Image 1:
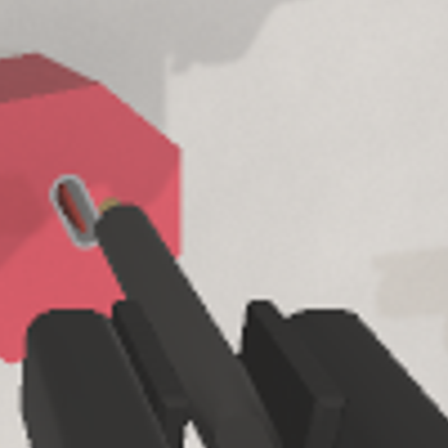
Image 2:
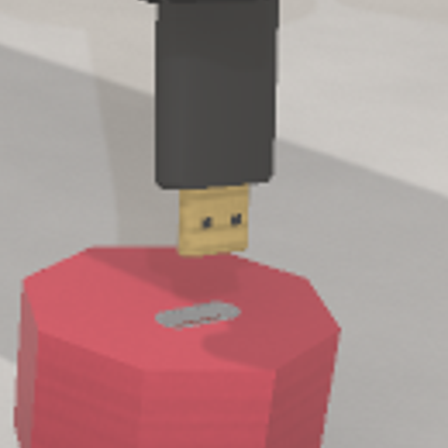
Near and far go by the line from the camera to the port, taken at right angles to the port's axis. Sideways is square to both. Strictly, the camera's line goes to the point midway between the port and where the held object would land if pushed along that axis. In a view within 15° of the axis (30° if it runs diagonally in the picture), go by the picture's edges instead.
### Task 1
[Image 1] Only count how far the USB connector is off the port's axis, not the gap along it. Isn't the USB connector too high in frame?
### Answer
Yes
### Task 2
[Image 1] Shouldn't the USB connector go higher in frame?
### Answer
No
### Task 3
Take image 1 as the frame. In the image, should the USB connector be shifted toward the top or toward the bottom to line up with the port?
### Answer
Toward the bottom
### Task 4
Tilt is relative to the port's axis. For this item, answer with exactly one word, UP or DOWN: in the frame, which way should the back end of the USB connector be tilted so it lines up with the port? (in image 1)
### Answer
UP
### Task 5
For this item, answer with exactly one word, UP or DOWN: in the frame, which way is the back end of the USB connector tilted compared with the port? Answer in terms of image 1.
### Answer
DOWN
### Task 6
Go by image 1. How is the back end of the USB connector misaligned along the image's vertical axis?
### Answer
Tilted down
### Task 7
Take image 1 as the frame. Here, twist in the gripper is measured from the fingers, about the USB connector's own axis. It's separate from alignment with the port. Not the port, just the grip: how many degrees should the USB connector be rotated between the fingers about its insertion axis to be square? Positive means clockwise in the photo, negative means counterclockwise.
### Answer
30°
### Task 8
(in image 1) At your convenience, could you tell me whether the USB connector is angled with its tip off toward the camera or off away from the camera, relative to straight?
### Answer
Away
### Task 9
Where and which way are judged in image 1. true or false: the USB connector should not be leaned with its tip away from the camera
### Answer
true
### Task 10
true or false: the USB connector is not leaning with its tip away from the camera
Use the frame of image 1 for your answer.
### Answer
false
